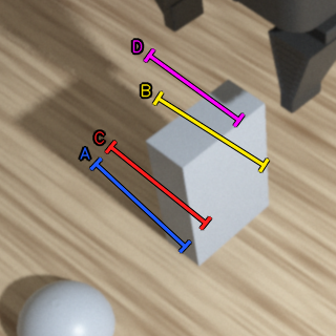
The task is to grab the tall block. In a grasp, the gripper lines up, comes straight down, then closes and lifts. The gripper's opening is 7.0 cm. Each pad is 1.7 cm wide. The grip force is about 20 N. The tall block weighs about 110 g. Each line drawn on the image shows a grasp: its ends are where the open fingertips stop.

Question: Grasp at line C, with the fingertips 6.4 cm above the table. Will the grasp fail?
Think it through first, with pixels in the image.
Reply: Open fingertips: [110, 147] and [205, 223]
Way in: clear.
The fingers overlap it by 2.0 cm from their tips.
Width at the pads: 2.4 cm
Once gripped, the pads press on it head-on.
Weight: about 110 g
Center of mass: [213, 176], 2.8 cm horizontally from the middle of where it's gripped
The pads can hold that.
Answer: No.
